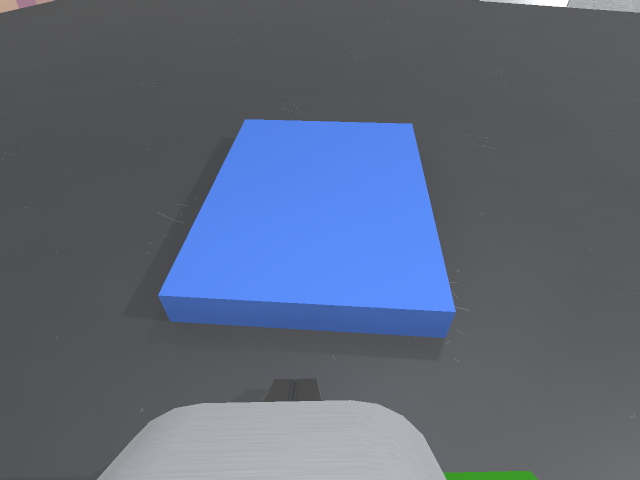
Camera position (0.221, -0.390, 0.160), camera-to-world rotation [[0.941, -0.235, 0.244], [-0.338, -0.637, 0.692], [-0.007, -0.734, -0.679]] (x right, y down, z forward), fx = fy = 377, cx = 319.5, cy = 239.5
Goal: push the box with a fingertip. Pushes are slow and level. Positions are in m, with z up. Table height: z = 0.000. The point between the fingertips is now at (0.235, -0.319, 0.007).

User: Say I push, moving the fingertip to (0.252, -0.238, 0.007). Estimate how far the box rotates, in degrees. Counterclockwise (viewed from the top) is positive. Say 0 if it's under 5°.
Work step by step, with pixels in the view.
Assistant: The push goes from (295, 392) to (282, 254).
In the view, it goes mostly up.
The center of mass is at (319, 199). Projected to the push's height, it's at (319, 204).
The push's line passes left of the center of mass.
Pushing up, left of the center of mass, turns it clockwise.
Answer: -6

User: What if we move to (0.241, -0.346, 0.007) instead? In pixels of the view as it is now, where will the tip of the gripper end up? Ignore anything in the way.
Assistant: (332, 454)

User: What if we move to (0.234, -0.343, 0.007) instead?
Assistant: (310, 452)

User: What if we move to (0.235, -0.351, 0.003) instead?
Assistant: (322, 479)

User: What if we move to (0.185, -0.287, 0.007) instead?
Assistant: (165, 365)
